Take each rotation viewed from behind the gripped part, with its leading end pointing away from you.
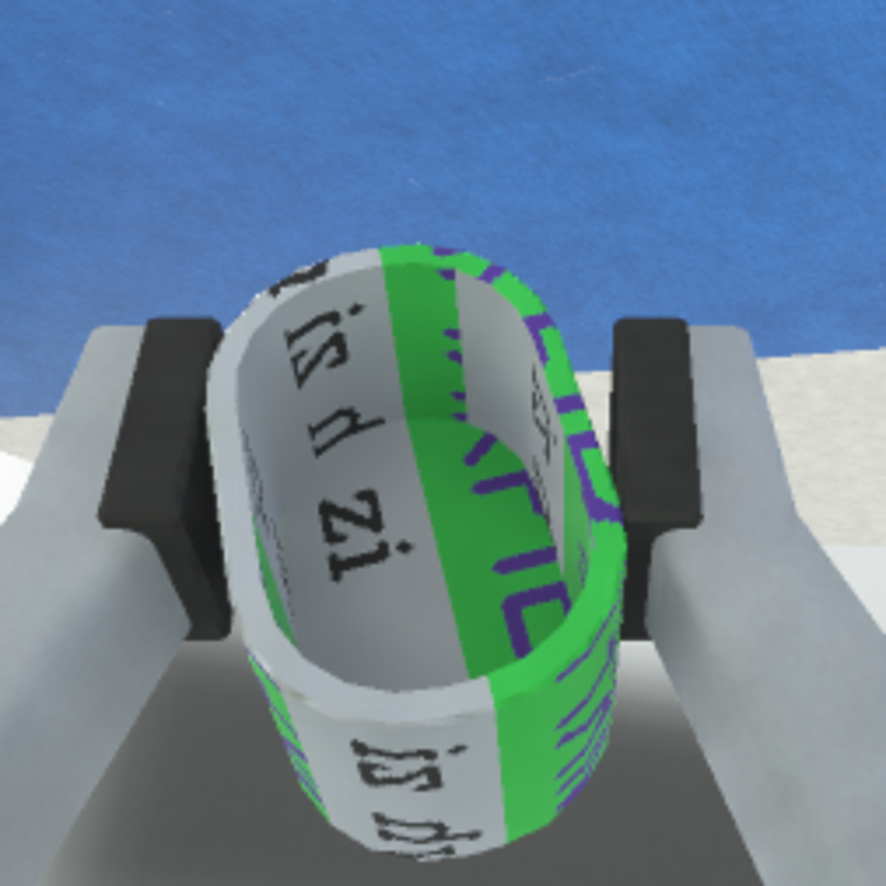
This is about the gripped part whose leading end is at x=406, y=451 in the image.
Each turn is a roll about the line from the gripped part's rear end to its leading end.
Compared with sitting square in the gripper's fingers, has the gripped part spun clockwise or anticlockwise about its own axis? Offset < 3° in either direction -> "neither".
clockwise
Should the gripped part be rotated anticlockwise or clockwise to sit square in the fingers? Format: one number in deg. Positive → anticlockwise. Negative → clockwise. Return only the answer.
16
